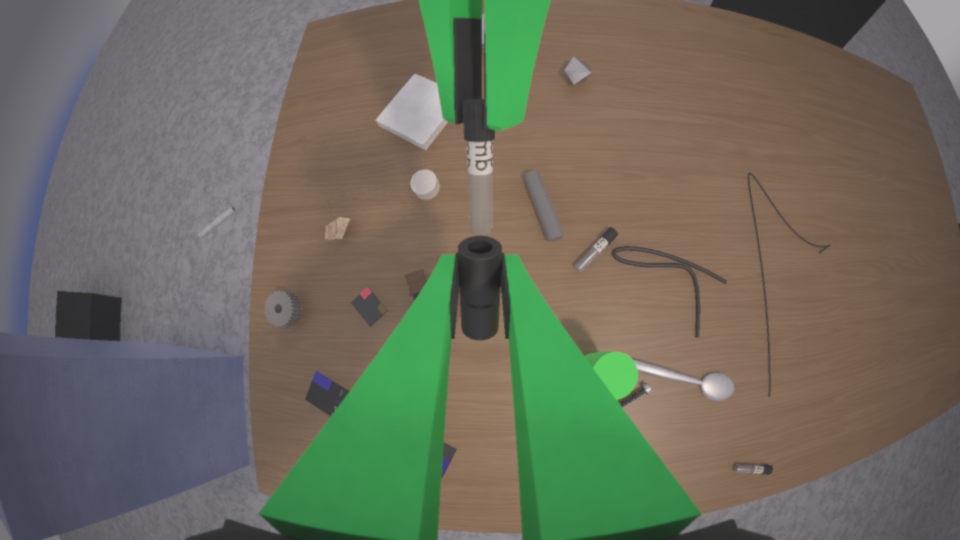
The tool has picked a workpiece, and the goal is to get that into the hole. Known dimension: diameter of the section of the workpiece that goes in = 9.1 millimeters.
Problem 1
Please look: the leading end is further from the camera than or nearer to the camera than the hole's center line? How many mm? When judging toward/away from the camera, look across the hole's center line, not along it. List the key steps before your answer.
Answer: Leading end at [481, 229], hole at [480, 246]
Gap along the axis ≈ 5.5 mm
Pushed straight in, it lands at [481, 241]
Its miss has a component of 5.1 px further from the camera
Scale that way ≈ 1.3 px/mm
Offset = 5.1 / 1.3 = 3.9 mm
Final answer: 3.9 mm further

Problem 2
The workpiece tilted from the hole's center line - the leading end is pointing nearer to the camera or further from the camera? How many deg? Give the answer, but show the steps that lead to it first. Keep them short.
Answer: If it were straight, the workpiece would be seen about 60° from end-on
It's seen about 61° from end-on
Its back end leans 61 - 60 = 1° further from the camera, so its leading end points nearer to the camera
Final answer: 1° nearer
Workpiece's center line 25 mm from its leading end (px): [480, 172]
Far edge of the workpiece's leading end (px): [481, 225]
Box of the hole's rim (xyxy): [467, 240, 492, 253]
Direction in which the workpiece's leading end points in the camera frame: [0.02, 0.81, 0.58]
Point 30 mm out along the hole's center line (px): [480, 177]
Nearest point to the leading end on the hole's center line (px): [480, 234]
